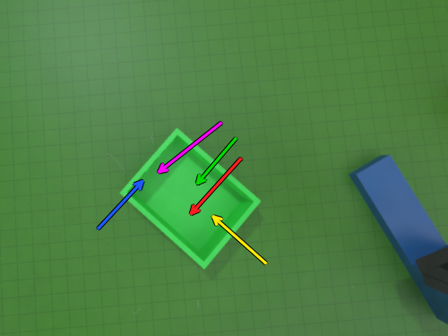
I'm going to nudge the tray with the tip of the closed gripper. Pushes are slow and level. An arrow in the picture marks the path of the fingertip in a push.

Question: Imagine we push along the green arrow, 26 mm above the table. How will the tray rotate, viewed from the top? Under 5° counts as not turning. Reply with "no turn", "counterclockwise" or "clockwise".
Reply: no turn
